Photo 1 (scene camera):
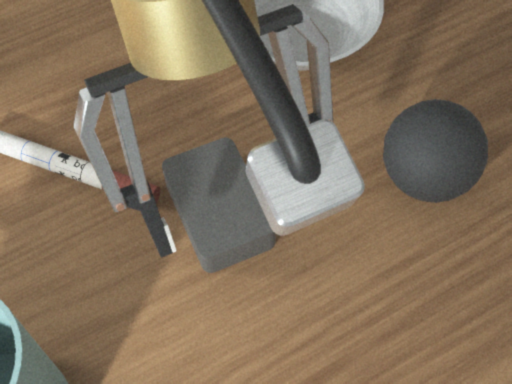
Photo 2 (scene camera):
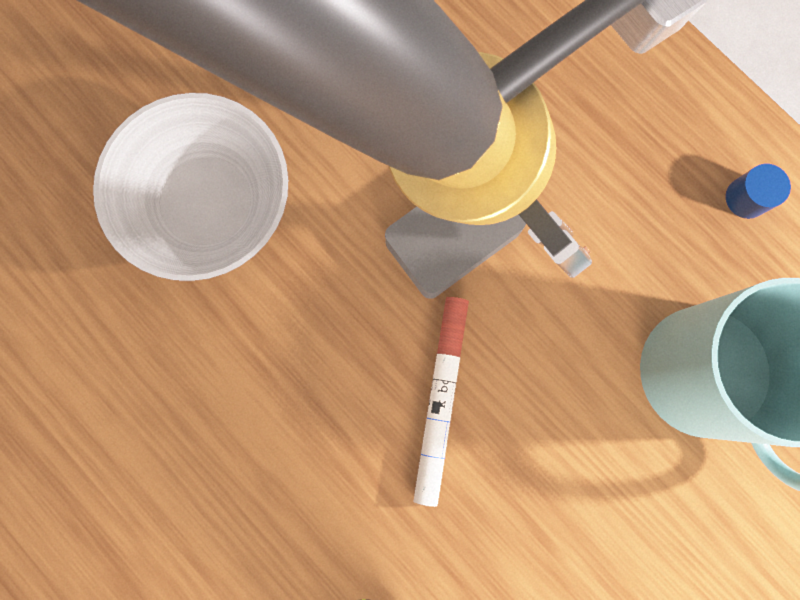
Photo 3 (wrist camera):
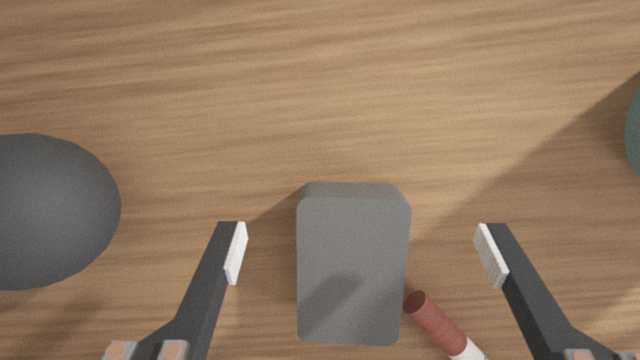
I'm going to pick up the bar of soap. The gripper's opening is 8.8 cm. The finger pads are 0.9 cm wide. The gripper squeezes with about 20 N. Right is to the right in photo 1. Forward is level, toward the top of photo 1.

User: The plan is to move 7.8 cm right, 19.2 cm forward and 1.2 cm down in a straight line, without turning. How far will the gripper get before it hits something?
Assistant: All the way
